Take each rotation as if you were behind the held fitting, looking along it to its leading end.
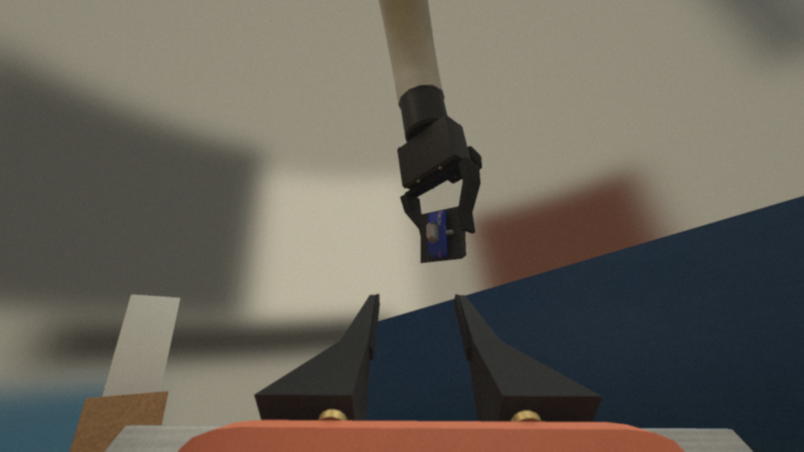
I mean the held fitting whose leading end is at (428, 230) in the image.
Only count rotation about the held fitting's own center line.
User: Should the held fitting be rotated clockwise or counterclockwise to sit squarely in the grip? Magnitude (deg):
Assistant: Clockwise, 11°
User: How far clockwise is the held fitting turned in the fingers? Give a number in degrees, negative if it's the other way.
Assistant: -11
